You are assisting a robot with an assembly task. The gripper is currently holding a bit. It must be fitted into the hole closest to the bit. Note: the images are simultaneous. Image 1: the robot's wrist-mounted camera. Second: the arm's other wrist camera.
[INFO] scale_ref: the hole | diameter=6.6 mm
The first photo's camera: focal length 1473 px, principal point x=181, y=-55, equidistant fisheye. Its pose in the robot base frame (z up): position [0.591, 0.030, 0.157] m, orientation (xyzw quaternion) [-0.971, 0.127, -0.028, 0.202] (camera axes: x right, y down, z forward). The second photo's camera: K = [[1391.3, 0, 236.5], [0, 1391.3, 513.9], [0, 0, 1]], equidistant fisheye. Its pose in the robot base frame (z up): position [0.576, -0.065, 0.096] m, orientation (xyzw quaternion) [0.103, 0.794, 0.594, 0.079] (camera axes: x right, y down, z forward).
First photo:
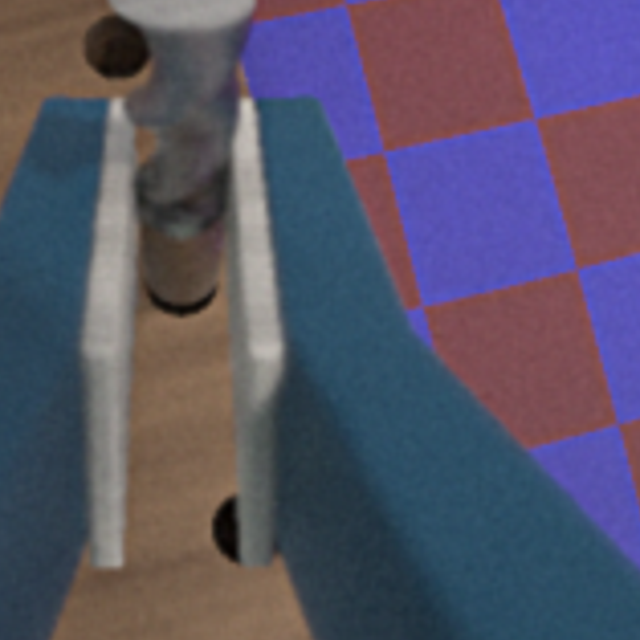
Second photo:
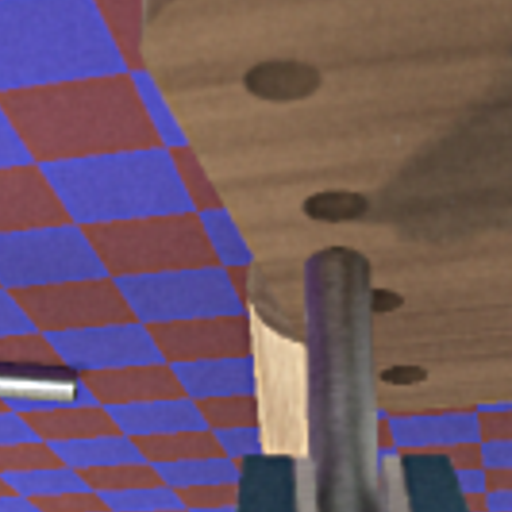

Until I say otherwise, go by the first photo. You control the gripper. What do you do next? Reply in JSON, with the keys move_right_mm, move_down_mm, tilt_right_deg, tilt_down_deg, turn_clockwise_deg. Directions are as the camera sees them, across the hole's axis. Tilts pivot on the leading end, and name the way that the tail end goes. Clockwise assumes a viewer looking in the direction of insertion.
{"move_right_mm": 0.0, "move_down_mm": 0.0, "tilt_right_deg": 0, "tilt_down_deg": 0, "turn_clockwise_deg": 0}

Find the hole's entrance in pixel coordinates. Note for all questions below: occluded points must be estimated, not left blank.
x=181, y=280

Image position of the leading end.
x=182, y=268

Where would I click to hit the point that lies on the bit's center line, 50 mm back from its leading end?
x=181, y=83

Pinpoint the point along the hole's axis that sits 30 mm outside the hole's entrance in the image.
x=182, y=199

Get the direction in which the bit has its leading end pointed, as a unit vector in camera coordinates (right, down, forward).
[0.00, 0.40, 0.92]

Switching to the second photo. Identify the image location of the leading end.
x=336, y=259

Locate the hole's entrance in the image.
x=335, y=206

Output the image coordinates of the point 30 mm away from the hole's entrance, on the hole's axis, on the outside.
x=343, y=501

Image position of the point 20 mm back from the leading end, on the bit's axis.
x=342, y=456

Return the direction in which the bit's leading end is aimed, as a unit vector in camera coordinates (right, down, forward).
[0.00, -0.96, 0.29]

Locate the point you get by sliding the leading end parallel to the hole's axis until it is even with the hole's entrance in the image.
x=335, y=206

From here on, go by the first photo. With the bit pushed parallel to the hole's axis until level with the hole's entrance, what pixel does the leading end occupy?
x=181, y=280
